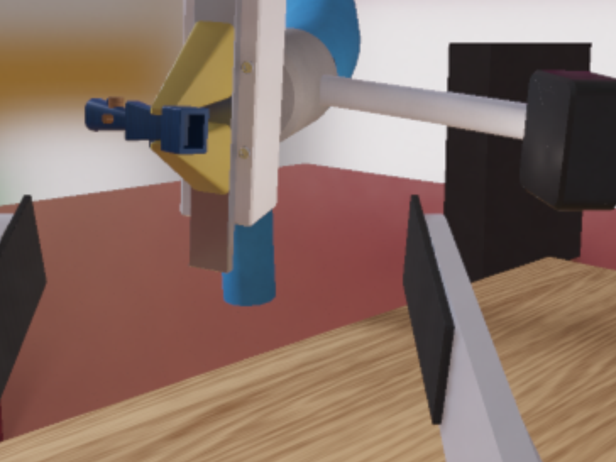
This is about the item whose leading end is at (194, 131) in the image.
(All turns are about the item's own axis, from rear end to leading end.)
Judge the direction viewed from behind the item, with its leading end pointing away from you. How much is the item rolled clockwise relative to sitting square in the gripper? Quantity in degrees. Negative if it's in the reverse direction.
-5
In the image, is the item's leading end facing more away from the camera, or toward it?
toward
